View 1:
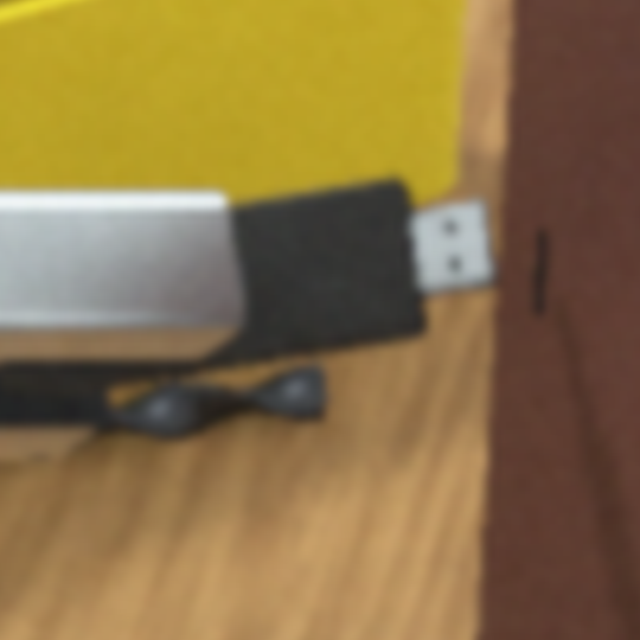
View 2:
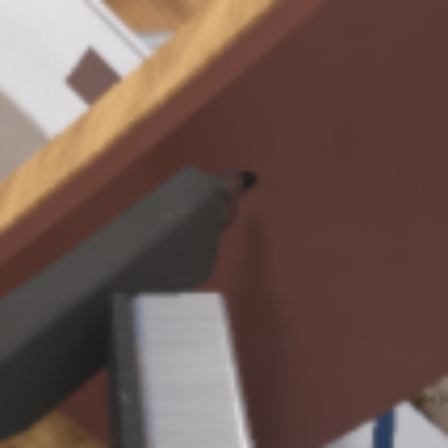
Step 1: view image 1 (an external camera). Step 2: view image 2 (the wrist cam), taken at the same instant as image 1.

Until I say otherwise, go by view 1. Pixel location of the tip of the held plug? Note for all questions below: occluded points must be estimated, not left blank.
(490, 243)
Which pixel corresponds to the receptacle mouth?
(540, 272)
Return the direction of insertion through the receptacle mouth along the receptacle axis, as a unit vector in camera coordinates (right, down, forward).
[0.95, -0.03, 0.32]
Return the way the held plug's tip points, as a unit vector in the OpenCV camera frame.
[0.98, -0.17, -0.12]
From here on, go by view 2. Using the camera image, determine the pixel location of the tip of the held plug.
(232, 195)
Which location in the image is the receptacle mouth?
(230, 192)
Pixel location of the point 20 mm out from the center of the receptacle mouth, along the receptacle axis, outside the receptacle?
(212, 297)
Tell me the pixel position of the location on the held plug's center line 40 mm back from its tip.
(12, 368)
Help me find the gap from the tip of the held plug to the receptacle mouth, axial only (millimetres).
4 mm
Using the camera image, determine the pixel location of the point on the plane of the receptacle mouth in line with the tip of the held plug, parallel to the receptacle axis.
(235, 174)
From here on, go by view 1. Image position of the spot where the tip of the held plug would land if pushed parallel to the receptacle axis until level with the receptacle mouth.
(536, 240)
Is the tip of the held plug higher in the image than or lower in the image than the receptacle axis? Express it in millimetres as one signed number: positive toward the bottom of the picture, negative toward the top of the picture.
-3
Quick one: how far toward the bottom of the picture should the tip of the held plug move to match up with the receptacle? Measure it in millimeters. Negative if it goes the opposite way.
+3
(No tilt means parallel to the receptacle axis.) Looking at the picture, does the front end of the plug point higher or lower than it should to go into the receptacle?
higher
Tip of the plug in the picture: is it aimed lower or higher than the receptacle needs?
higher
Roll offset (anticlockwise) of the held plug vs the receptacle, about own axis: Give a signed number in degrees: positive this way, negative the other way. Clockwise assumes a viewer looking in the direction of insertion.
+40
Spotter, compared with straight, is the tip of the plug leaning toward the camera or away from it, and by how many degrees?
Toward the camera, 27°
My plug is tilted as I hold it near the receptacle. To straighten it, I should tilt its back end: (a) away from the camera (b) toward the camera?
b
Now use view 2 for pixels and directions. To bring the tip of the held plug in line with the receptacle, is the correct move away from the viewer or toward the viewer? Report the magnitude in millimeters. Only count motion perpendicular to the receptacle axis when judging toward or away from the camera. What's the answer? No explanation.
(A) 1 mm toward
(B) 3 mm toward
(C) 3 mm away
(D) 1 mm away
C
